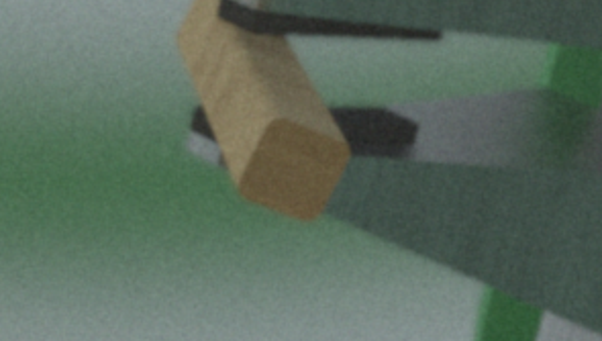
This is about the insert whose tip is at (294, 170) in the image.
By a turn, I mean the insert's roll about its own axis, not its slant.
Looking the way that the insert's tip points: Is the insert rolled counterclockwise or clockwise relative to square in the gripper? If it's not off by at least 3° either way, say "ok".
Counterclockwise
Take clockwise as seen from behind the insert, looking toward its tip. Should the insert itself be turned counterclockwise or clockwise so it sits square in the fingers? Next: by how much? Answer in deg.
Clockwise, 11°
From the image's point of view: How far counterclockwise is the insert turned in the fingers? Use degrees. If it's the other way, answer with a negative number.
-11
